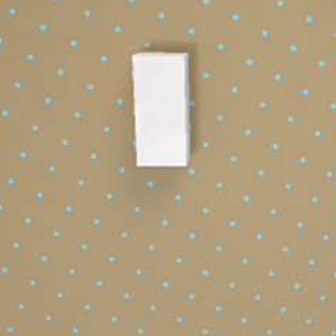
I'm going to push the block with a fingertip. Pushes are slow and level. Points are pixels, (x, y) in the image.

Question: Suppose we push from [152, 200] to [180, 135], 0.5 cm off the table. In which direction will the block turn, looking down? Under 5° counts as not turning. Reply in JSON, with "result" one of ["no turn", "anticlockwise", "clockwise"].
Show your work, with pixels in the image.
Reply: In the image, it goes mostly up.
The center of mass is at [162, 109].
The push's line passes right of the center of mass.
Pushing up, right of the center of mass, turns it counterclockwise.
Answer: {"result": "anticlockwise"}
